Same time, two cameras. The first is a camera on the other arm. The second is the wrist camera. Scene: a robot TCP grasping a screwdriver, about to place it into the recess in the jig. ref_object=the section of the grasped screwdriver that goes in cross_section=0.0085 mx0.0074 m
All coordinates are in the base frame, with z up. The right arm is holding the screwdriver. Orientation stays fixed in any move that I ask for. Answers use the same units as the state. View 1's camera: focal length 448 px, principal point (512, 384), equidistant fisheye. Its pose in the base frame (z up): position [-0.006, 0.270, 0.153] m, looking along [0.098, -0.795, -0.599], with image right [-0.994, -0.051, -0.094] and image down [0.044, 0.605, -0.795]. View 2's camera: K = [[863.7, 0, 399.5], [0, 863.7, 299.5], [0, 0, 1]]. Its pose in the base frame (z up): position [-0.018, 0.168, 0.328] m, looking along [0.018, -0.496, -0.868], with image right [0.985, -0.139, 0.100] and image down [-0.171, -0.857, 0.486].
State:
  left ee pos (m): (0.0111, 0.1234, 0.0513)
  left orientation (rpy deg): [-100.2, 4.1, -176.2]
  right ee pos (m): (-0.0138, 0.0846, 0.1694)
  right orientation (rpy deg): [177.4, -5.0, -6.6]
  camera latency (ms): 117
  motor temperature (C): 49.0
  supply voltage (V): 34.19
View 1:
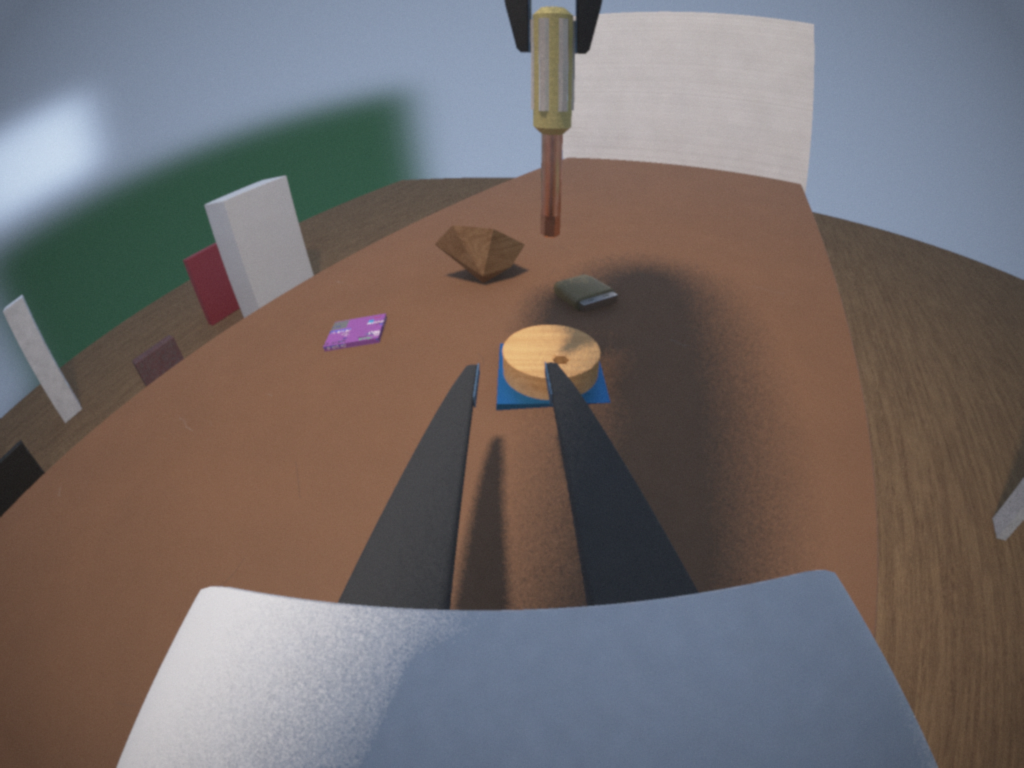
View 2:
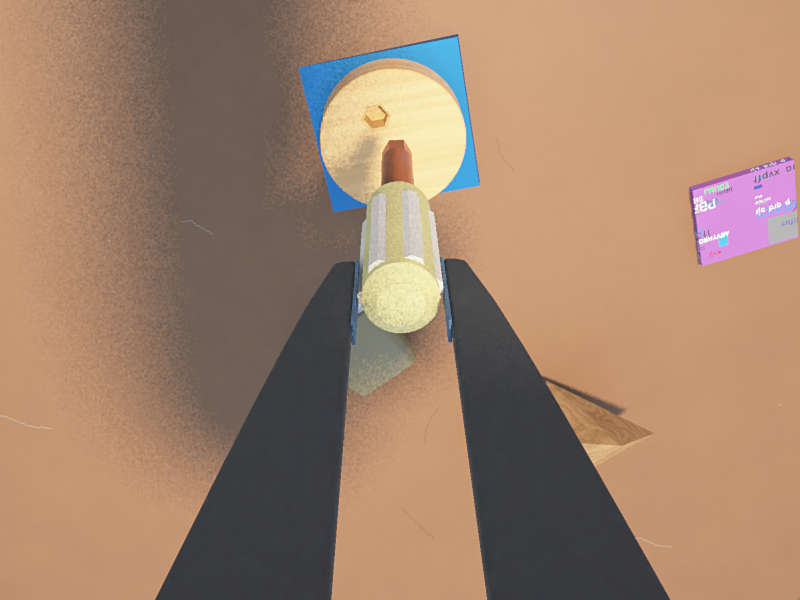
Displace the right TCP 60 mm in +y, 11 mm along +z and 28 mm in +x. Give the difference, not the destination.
(0.0280, 0.0600, 0.0110)
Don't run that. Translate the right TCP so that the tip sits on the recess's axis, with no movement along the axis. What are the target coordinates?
(-0.0216, 0.0714, 0.1688)
